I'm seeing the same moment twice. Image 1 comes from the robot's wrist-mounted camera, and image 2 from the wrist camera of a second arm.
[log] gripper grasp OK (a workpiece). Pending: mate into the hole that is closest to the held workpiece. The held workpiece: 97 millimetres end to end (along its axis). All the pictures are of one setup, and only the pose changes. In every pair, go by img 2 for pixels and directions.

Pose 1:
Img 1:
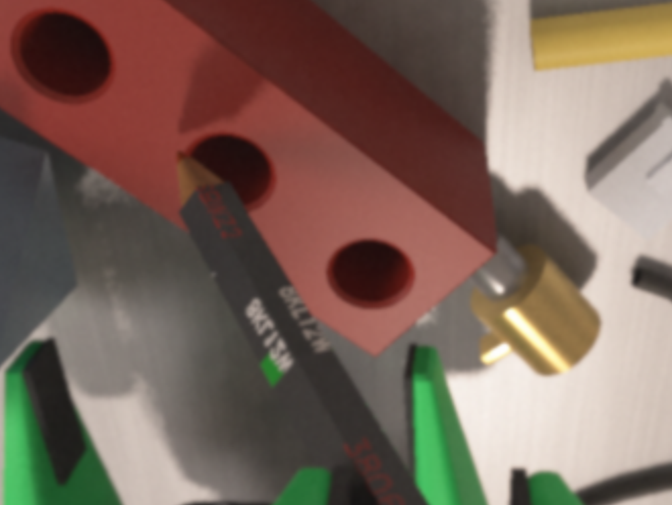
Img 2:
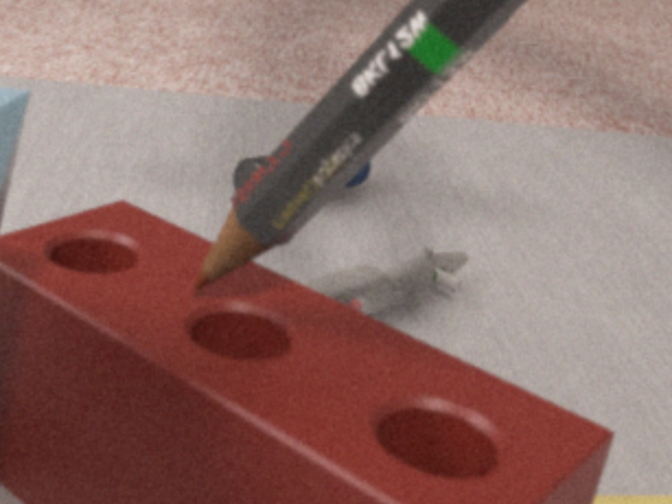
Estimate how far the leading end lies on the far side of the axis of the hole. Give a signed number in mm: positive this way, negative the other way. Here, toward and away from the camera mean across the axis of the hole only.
5.6
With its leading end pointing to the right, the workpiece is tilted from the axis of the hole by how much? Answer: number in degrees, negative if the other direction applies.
-32
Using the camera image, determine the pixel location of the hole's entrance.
x=241, y=329

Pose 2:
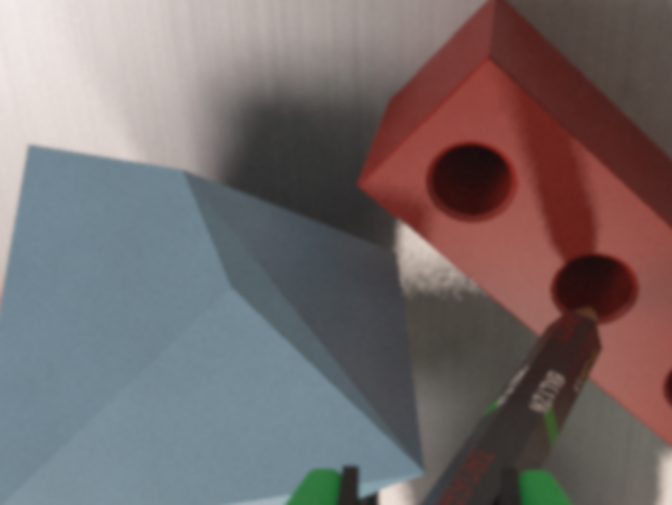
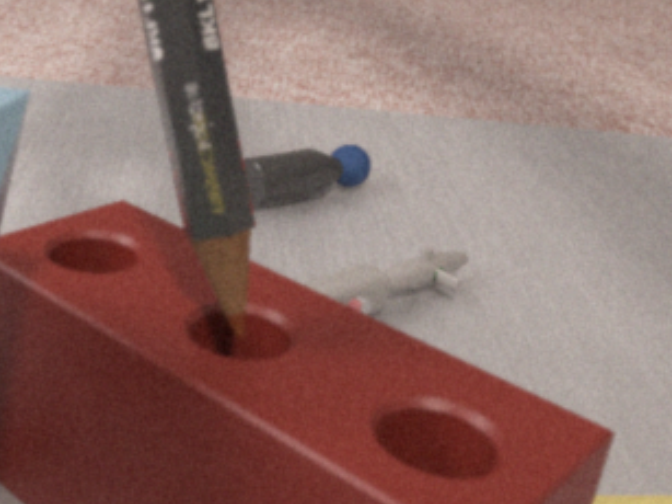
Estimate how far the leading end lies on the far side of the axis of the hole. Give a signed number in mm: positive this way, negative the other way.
-3.7
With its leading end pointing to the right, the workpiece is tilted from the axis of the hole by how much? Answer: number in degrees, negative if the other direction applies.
17
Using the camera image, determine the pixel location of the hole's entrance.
x=241, y=329
